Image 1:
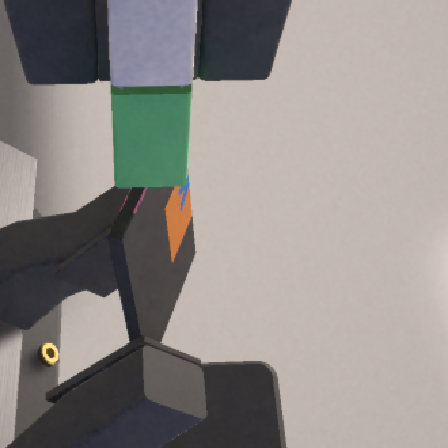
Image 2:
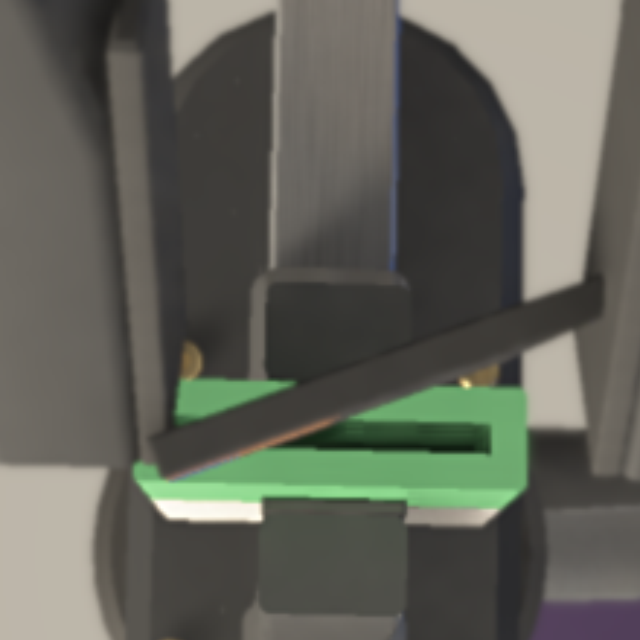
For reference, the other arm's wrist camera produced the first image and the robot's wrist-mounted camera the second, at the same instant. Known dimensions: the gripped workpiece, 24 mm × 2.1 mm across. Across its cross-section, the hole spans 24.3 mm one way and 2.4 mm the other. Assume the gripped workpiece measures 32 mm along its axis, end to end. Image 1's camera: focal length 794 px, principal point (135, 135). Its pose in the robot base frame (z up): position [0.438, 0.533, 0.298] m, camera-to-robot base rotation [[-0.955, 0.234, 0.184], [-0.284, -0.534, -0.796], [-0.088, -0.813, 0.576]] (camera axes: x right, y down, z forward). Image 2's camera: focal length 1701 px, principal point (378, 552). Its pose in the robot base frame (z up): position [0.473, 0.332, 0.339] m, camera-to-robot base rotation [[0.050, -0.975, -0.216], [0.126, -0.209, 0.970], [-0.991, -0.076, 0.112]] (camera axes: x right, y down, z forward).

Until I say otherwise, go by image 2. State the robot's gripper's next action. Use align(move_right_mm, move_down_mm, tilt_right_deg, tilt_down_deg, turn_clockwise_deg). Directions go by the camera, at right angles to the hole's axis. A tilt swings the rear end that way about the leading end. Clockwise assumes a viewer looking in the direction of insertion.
align(0.1, -0.1, -3, -6, 22)
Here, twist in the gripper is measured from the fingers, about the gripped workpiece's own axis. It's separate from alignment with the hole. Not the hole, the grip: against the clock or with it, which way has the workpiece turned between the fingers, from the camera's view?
against
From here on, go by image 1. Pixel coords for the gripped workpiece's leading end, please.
(147, 170)
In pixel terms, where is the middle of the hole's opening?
(146, 93)
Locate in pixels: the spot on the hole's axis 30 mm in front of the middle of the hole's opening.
(145, 241)
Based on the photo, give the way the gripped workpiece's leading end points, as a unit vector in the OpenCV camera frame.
[-0.11, -0.73, -0.67]
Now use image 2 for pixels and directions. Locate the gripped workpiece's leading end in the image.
(334, 407)
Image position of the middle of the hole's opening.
(331, 434)
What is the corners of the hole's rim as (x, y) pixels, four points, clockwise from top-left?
(171, 414), (491, 423), (491, 454), (170, 446)
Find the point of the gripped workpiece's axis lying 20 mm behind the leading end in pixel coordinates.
(361, 389)
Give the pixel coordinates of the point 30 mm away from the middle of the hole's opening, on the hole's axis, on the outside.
(340, 361)
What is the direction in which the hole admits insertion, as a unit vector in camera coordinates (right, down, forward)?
[-0.04, 0.07, 1.00]
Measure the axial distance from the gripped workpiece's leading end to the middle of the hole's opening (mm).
14.1
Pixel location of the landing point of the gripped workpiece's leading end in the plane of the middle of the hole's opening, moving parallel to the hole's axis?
(331, 436)
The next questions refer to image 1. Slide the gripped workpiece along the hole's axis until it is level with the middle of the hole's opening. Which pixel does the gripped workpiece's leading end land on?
(147, 93)
